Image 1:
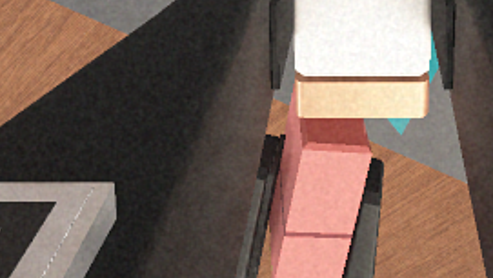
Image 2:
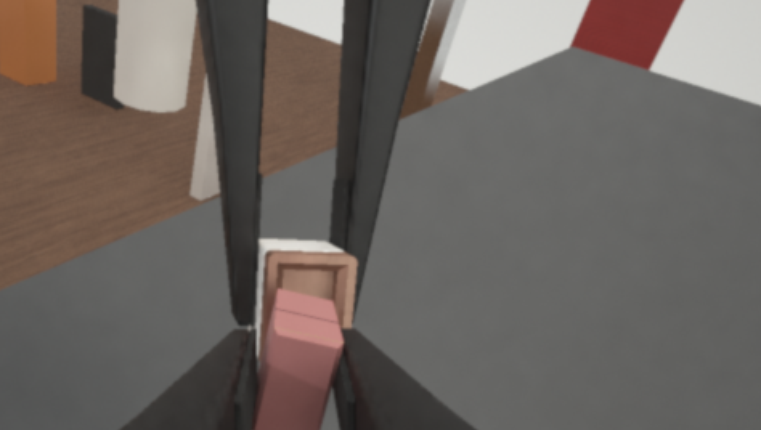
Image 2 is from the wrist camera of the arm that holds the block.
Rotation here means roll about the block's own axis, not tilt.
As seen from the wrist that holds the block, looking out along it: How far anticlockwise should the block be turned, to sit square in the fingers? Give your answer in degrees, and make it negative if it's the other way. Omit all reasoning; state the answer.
14

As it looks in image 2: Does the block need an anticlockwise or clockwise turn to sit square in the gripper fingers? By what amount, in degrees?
14° anticlockwise

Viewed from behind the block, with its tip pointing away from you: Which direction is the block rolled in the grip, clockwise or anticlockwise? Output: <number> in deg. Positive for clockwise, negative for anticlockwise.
14
